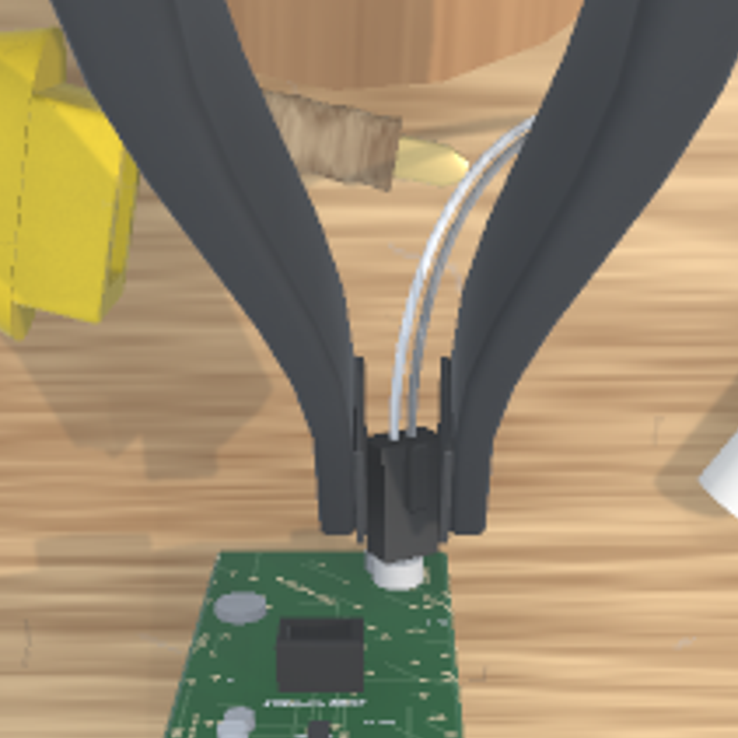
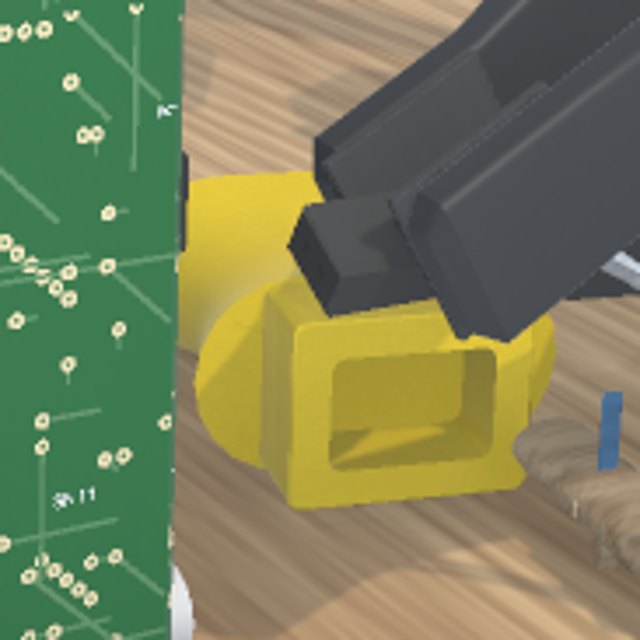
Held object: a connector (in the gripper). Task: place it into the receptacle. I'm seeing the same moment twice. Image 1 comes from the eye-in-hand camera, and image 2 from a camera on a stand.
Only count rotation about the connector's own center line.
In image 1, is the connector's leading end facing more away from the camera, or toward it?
away

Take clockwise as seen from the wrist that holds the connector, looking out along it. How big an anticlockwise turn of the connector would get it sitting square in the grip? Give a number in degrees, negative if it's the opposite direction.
-30

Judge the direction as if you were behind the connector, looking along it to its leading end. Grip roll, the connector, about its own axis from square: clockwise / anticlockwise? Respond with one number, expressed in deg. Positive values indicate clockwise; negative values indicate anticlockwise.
-30
